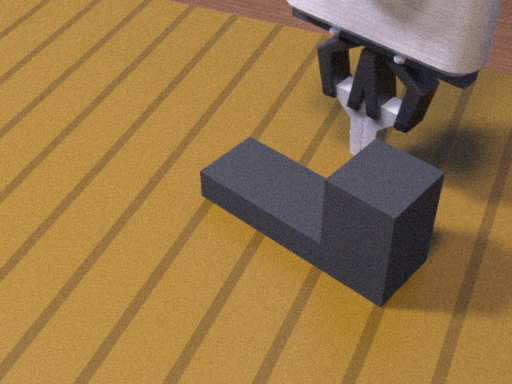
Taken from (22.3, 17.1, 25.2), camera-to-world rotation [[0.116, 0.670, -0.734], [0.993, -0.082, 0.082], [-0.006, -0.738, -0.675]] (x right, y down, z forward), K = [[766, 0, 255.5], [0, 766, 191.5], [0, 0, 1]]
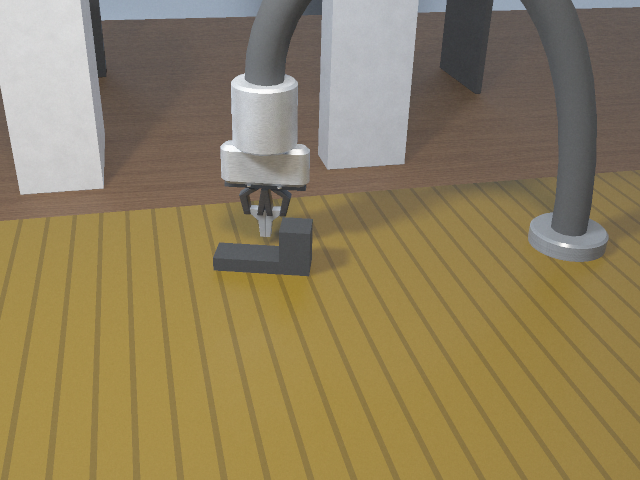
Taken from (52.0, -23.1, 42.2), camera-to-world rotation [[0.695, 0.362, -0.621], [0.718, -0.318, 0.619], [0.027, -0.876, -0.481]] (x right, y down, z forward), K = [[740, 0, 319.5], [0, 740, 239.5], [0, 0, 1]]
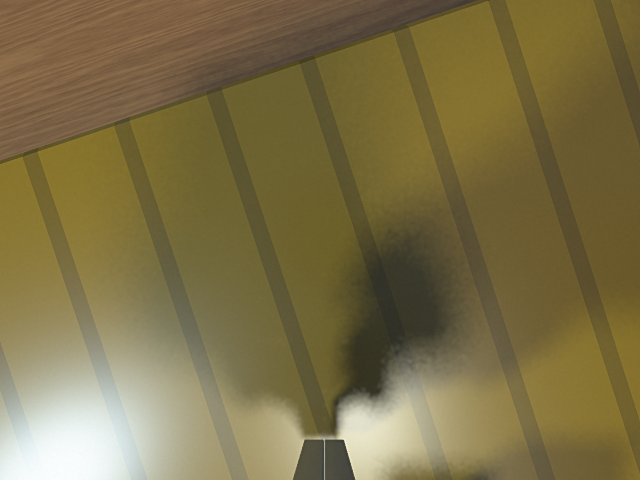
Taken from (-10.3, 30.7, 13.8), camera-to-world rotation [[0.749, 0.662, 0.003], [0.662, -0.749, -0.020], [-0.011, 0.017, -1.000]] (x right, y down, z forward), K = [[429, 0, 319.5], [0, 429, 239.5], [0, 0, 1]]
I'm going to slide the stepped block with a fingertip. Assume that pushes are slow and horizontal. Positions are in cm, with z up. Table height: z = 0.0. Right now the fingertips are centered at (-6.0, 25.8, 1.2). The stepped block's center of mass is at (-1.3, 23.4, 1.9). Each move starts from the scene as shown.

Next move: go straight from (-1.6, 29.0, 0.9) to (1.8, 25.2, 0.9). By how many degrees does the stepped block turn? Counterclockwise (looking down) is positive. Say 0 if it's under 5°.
-27

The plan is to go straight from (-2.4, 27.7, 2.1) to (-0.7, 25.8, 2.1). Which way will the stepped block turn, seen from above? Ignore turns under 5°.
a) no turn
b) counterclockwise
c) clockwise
c

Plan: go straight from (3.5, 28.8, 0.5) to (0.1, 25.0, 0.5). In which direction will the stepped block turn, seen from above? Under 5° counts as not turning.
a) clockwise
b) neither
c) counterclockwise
b

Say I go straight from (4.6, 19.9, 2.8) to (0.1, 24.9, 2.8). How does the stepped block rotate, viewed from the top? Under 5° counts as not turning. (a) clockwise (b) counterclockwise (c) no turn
b

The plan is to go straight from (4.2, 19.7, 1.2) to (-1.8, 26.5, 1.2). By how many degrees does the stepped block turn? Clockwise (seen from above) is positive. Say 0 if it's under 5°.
-39

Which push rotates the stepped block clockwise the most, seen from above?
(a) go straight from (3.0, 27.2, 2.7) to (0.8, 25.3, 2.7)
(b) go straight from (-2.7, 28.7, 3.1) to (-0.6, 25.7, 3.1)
(b)

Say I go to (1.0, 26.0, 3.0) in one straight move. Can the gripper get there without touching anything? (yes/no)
no

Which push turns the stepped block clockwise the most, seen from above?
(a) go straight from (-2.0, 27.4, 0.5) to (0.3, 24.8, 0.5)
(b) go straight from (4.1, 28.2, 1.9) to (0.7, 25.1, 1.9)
(a)
